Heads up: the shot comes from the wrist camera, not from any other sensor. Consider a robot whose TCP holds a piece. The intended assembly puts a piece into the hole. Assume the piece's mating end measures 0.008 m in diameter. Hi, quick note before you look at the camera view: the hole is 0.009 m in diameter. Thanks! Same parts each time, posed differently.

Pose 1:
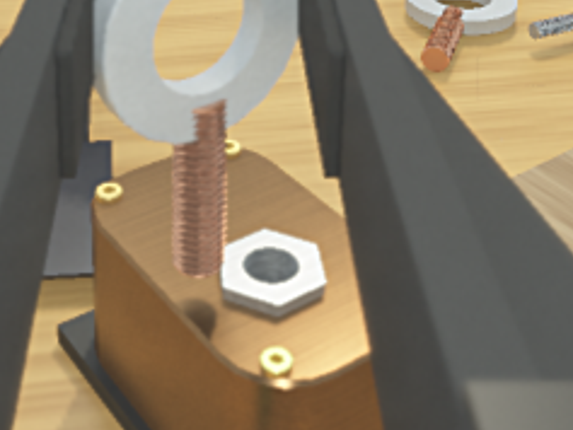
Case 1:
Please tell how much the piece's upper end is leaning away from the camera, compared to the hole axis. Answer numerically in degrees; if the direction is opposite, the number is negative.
0
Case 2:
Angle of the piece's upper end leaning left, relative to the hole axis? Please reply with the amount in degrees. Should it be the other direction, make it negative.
0
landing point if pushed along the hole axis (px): (198, 281)

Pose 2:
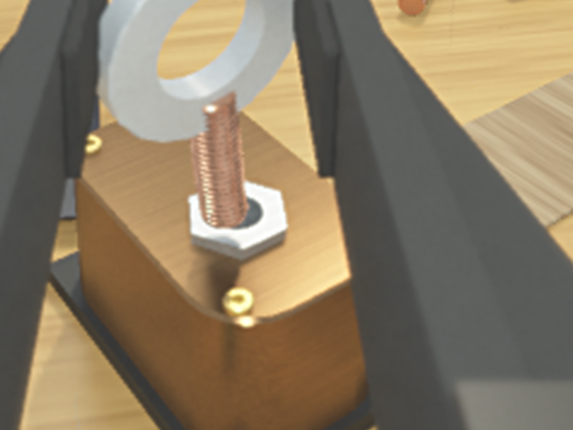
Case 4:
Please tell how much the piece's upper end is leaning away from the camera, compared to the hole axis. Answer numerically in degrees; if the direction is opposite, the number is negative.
-13
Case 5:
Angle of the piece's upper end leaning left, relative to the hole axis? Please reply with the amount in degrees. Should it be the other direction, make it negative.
4
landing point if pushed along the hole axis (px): (223, 231)

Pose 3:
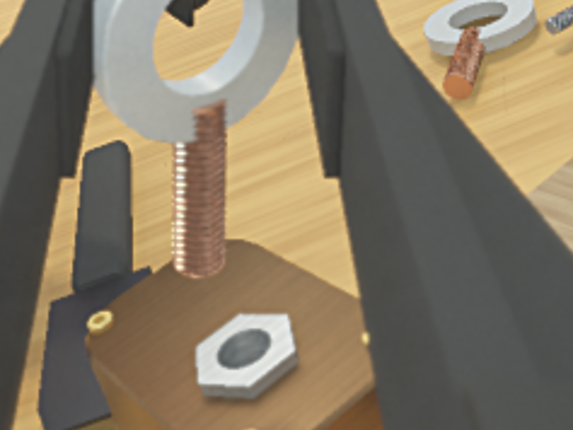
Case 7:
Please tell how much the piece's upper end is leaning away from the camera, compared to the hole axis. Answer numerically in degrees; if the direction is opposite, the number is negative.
-10
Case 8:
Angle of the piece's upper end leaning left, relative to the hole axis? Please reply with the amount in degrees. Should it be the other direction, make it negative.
-18
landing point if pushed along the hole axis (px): (236, 359)

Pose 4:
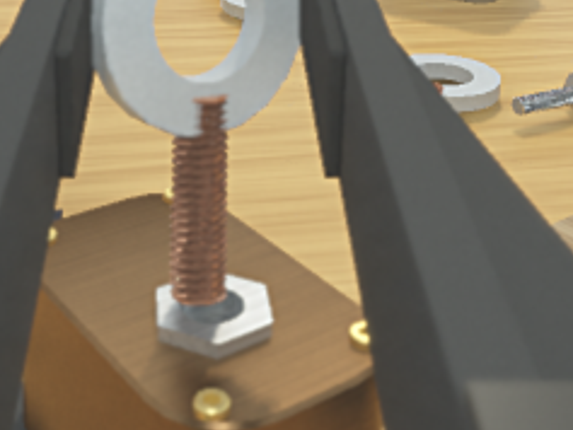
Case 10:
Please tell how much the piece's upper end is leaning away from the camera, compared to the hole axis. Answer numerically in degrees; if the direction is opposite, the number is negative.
10
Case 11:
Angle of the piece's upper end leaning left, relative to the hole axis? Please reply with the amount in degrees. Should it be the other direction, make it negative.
0
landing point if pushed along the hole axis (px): (198, 306)

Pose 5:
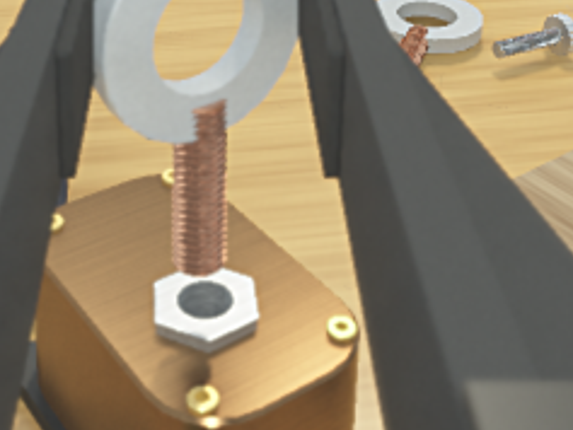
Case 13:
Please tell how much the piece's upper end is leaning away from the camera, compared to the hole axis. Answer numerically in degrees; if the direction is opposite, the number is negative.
0
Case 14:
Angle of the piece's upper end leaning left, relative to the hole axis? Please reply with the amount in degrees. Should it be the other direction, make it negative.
0
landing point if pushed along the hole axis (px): (199, 311)

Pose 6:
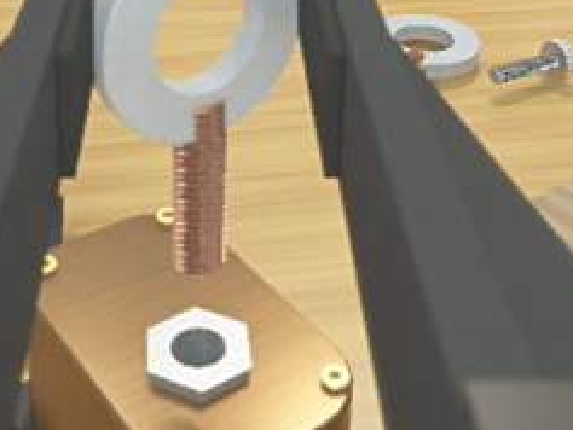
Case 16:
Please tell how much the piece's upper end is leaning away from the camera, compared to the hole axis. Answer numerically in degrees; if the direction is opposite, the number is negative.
0
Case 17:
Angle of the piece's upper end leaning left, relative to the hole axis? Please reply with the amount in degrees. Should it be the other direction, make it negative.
0
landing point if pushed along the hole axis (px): (198, 347)

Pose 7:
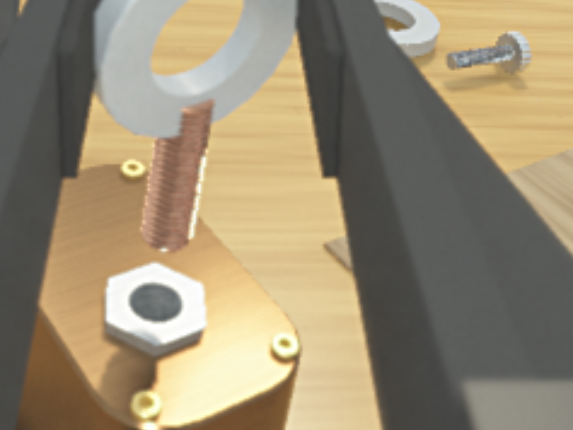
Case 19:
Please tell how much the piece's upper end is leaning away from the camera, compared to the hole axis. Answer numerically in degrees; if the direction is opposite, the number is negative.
-6
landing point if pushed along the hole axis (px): (156, 296)

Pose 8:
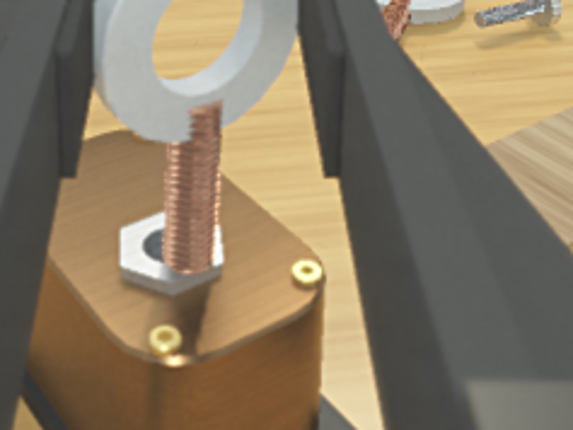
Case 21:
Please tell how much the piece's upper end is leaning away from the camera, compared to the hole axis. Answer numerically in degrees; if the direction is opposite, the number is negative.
-1
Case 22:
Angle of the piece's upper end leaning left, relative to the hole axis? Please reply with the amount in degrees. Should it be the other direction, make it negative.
-2
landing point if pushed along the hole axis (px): (189, 260)
